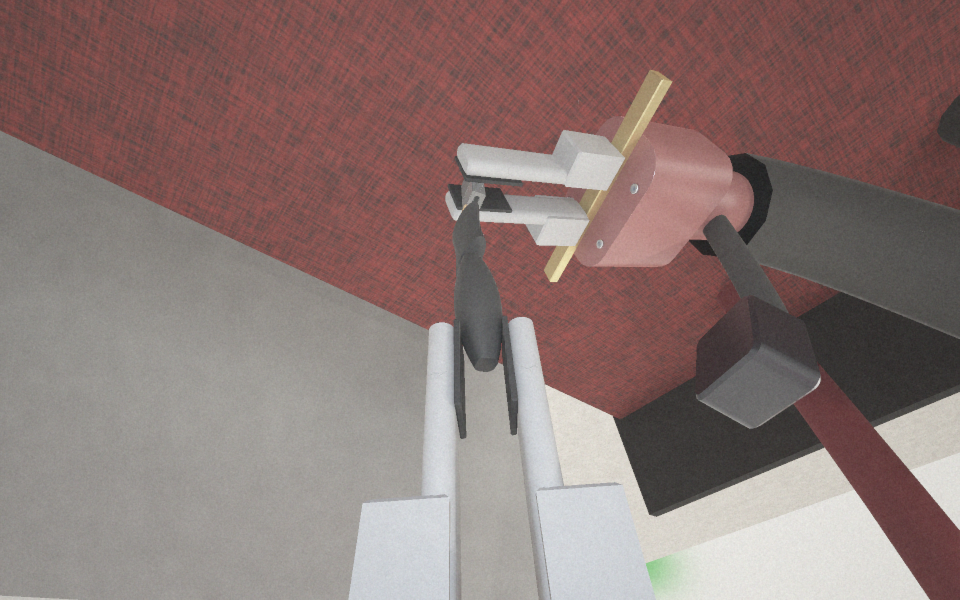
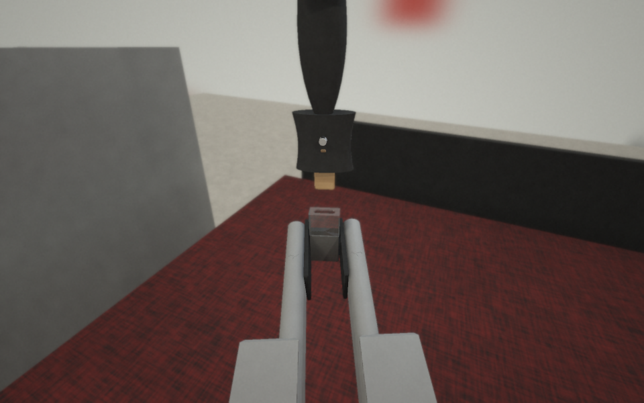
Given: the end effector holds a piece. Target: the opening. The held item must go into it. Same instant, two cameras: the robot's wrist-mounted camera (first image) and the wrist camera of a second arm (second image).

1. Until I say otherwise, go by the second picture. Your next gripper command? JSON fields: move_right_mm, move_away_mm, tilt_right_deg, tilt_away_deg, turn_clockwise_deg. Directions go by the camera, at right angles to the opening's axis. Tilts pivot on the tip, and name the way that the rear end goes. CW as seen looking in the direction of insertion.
{"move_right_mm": -0.2, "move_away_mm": -5.1, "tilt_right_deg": 0, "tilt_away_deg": 3, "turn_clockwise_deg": 0}
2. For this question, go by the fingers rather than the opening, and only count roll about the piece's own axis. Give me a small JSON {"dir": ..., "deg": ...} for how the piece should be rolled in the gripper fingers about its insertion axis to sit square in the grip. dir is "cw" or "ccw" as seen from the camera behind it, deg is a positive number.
{"dir": "ccw", "deg": 25}
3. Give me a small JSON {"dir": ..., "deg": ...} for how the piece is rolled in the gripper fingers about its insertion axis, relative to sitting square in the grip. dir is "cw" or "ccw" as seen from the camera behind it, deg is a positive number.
{"dir": "cw", "deg": 25}
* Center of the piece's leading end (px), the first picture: (463, 211)
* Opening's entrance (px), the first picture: (474, 204)
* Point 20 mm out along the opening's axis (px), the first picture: (476, 232)
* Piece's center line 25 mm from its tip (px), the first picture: (469, 250)
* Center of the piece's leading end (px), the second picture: (324, 188)
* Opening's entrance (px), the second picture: (324, 211)
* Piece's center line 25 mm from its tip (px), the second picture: (323, 127)
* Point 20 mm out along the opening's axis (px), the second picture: (324, 165)
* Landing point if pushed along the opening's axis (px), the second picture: (324, 205)
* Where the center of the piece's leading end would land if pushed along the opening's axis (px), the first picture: (462, 201)
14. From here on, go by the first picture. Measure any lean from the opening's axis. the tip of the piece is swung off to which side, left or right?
left
